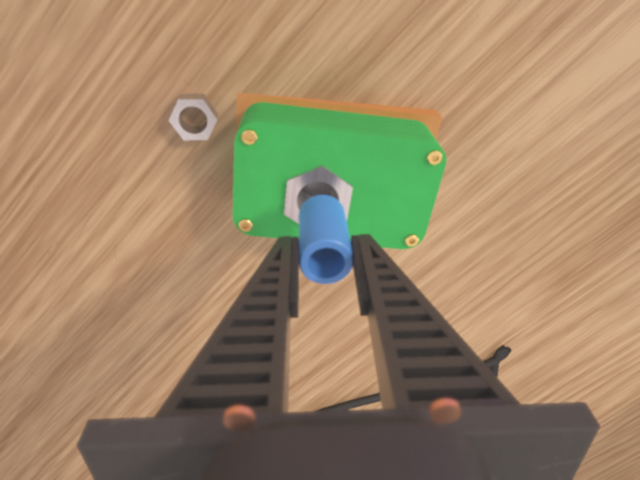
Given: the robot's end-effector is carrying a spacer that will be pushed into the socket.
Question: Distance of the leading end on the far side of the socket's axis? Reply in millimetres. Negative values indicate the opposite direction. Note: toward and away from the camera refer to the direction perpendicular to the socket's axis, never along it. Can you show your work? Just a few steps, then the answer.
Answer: Leading end at (321, 215), socket at (317, 201)
Gap along the axis ≈ 17.0 mm
Pushed straight in, it lands at (320, 194)
Its miss has a component of 6.4 px towards the camera
Scale that way ≈ 2.29 px/mm
Offset = 6.4 / 2.29 = 2.8 mm
Answer: -2.8
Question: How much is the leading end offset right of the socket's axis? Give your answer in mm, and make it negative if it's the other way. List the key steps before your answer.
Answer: Leading end at (321, 215), socket at (317, 201)
Gap along the axis ≈ 17.0 mm
Pushed straight in, it lands at (320, 194)
Its miss has a component of 2.8 px right
Scale that way ≈ 2.55 px/mm
Offset = 2.8 / 2.55 = 1.1 mm
Answer: 1.1
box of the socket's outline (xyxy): [296, 181, 339, 219]
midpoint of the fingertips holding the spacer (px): (324, 243)
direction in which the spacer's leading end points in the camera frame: [-0.05, -0.55, 0.83]
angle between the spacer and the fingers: 1°
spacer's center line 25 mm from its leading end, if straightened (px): (324, 254)
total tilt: 1°
